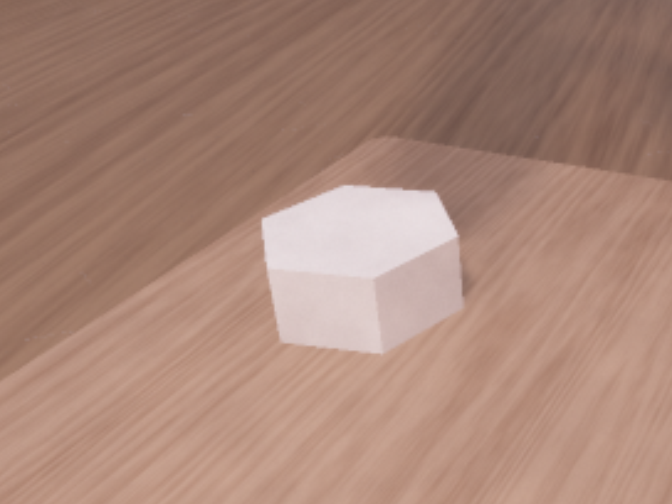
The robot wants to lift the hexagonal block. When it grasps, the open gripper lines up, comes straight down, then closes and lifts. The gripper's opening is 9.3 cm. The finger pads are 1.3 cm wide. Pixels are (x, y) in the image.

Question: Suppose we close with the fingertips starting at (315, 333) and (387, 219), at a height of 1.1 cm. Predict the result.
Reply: It's held firmly, and lifts cleanly.
